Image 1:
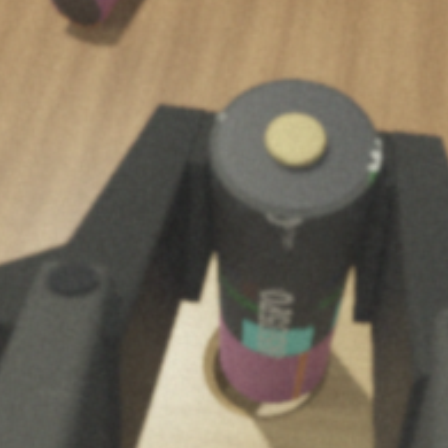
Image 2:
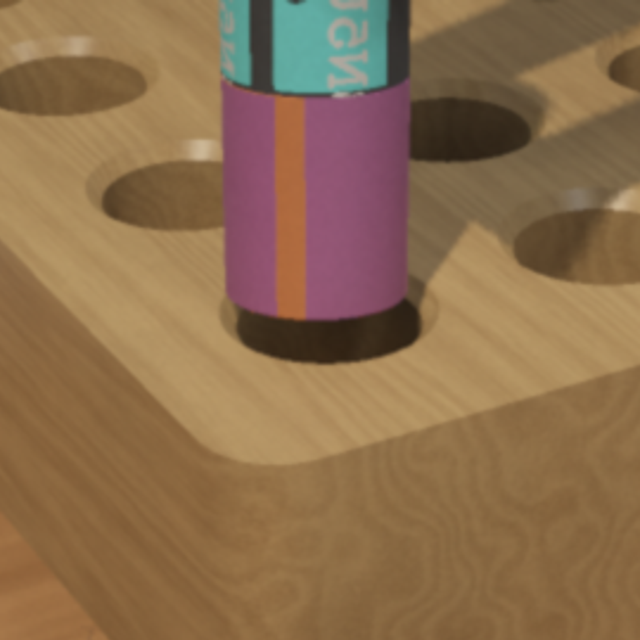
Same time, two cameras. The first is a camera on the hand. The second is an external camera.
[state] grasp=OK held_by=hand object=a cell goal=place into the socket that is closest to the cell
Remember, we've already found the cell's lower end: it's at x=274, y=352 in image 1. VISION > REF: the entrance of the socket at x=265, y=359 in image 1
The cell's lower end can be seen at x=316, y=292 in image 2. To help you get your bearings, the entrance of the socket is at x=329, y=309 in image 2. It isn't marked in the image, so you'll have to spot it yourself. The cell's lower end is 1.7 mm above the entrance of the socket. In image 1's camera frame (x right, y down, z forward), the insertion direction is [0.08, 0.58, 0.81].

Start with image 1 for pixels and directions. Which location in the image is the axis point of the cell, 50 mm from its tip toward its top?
x=287, y=225

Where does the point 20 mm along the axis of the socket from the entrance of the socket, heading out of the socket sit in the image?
x=256, y=307

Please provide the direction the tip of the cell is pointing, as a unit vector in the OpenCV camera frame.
[-0.03, 0.48, 0.88]

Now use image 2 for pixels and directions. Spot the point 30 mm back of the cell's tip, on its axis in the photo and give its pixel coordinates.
x=315, y=28

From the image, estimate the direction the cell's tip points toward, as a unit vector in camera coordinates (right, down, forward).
[-0.01, 0.87, 0.49]

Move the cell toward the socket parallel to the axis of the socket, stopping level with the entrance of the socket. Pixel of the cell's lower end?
x=316, y=305

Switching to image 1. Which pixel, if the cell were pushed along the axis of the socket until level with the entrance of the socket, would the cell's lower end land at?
x=274, y=357

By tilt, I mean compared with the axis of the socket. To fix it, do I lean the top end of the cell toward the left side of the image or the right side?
Left side

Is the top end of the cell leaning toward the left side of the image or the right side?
Right side

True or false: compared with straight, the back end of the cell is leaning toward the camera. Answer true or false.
true

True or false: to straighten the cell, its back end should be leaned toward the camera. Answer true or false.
false
